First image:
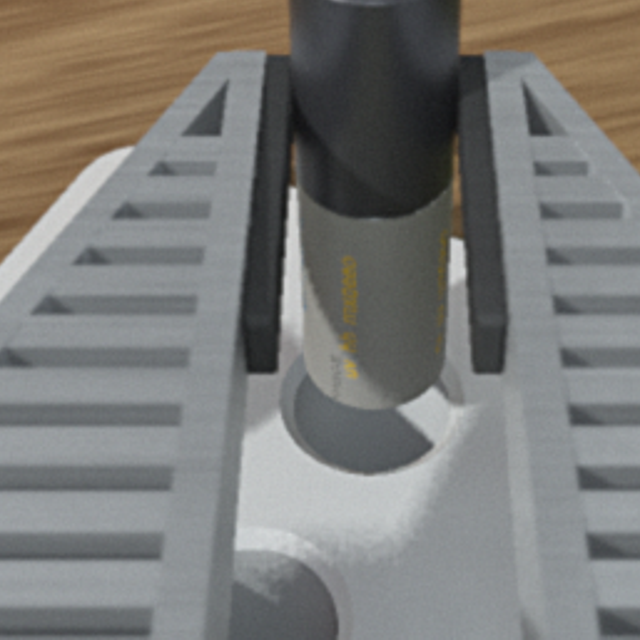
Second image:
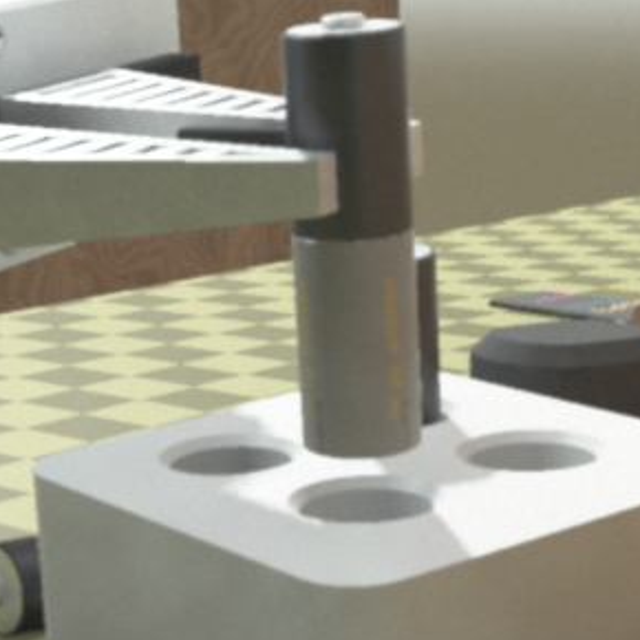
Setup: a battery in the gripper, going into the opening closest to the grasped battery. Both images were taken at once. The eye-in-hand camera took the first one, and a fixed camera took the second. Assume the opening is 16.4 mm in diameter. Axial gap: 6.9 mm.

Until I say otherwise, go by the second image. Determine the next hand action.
It's lined up and straight, so guide it straight in.
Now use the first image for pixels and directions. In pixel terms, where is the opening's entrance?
[371, 397]
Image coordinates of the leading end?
[374, 354]
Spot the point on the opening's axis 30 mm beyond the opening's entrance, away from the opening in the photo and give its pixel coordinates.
[371, 189]
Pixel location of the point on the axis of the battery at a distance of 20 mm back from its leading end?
[374, 214]
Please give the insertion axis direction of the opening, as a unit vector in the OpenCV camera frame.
[0.00, 0.78, 0.62]
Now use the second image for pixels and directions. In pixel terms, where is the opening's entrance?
[365, 498]
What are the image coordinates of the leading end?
[361, 444]
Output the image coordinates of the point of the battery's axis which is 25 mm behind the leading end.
[352, 241]
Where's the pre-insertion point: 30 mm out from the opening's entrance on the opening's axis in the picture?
[355, 256]
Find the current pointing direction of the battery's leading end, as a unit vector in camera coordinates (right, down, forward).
[0.09, 0.96, 0.26]
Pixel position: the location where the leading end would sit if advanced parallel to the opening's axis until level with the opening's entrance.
[364, 498]
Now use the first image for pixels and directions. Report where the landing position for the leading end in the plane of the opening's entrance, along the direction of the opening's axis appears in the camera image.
[374, 397]
